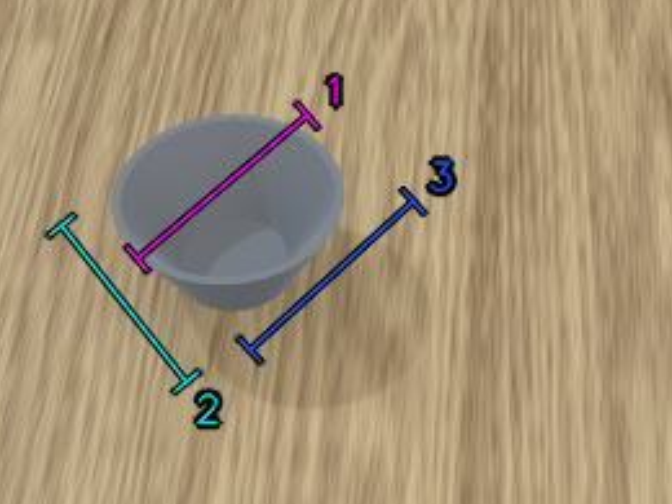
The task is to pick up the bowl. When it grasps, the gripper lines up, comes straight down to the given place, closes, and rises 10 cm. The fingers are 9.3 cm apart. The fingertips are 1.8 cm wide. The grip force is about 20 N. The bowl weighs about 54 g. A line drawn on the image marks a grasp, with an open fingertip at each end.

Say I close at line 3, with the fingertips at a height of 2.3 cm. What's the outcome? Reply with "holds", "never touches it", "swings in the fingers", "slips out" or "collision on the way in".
slips out
